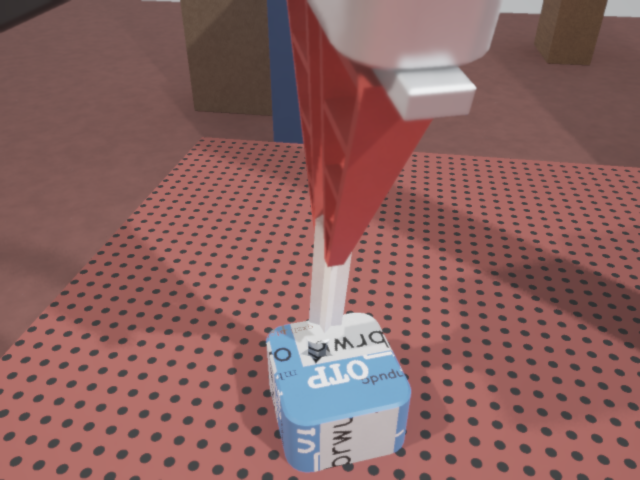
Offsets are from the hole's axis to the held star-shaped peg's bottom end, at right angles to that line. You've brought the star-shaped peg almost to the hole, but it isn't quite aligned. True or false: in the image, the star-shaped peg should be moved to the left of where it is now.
True
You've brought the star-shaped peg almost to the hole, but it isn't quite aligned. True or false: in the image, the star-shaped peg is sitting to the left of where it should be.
False
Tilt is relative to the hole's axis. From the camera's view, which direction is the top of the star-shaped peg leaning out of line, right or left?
Right
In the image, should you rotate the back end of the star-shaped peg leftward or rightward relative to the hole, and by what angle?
Leftward, 3°
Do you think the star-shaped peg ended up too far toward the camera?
No
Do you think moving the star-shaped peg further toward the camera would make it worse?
No
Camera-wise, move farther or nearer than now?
Nearer
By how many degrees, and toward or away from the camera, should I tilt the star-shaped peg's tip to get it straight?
12 degrees, toward the camera.
